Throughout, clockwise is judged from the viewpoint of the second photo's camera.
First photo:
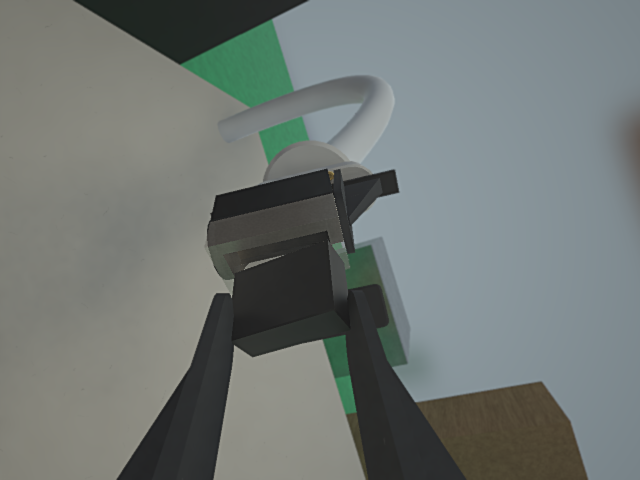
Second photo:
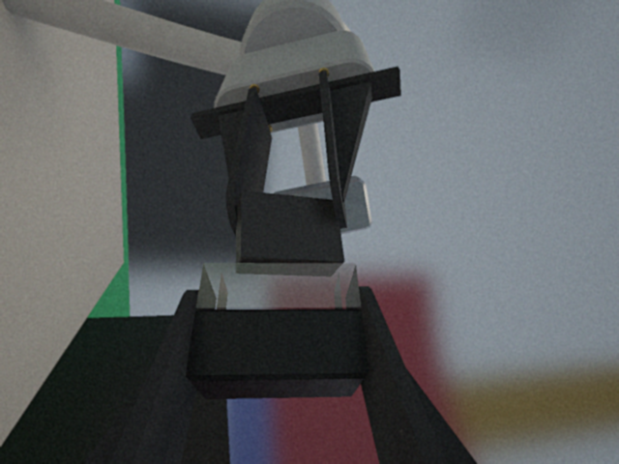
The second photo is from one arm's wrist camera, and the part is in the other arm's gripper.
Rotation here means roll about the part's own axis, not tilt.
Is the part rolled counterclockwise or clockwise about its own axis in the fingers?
clockwise

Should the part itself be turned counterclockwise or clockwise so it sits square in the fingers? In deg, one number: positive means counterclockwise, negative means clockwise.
29
